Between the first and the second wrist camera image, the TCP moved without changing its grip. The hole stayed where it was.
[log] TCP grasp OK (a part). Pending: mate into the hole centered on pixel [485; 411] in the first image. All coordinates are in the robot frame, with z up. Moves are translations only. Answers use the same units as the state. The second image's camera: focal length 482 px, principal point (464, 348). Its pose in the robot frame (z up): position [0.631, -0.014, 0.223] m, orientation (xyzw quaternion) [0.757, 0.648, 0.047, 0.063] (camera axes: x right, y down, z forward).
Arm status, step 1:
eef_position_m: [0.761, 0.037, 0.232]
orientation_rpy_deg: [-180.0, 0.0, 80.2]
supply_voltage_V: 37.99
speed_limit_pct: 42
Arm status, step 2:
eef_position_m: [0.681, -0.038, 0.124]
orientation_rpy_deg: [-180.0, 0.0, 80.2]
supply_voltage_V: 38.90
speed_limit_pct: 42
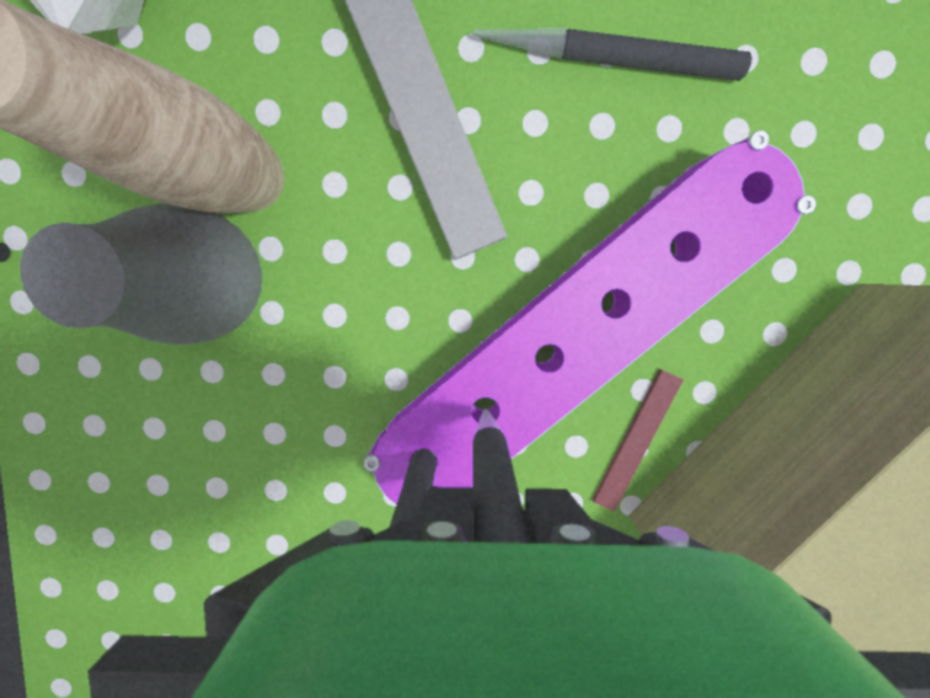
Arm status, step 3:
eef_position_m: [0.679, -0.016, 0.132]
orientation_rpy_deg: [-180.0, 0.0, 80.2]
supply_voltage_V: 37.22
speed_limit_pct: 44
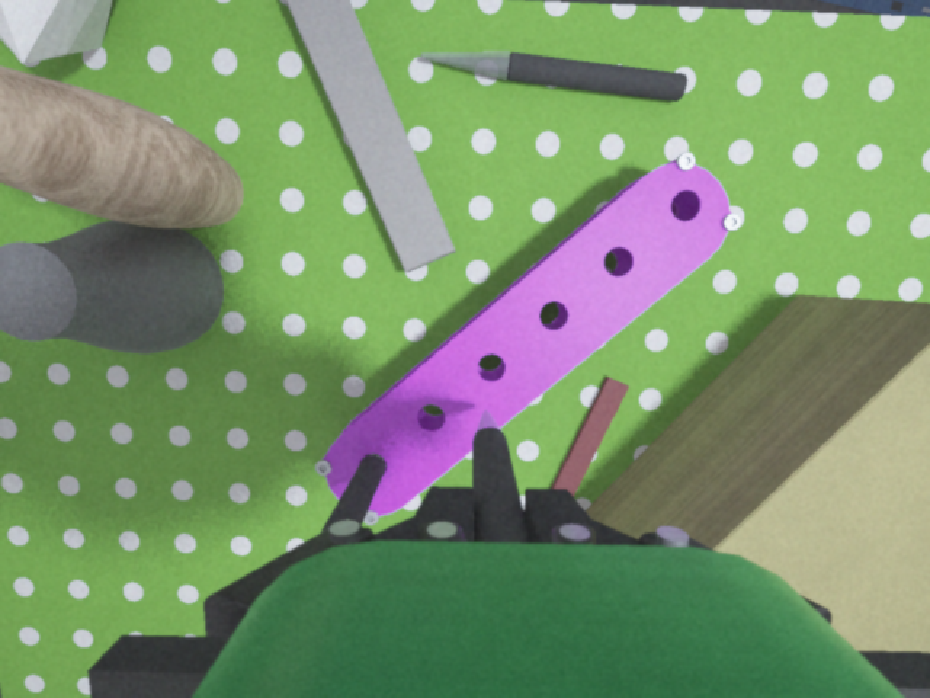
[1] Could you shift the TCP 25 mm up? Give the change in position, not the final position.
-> [0.000, 0.000, 0.025]

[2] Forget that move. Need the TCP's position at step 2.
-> [0.681, -0.038, 0.124]
